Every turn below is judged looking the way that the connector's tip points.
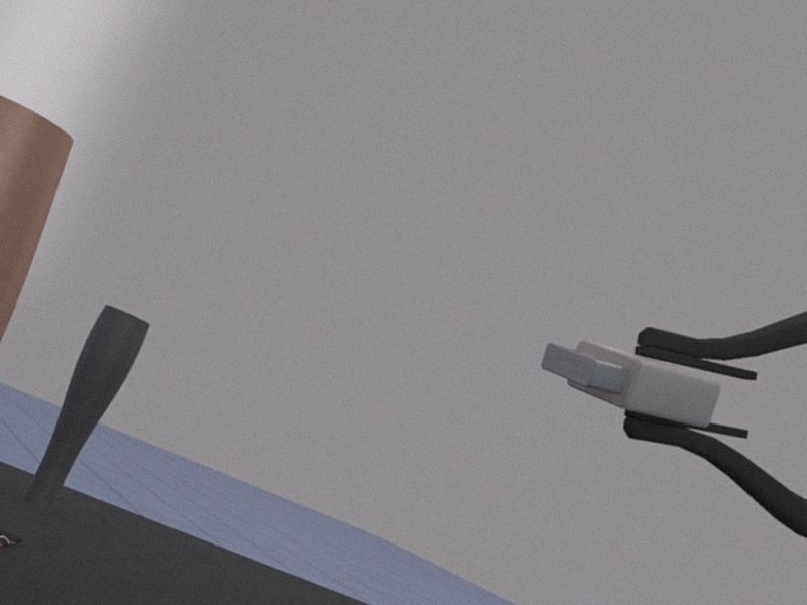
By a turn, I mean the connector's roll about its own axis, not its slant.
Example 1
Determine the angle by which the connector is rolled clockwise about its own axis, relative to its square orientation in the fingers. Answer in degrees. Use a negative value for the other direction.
-10
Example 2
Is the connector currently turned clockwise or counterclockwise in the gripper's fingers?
Counterclockwise
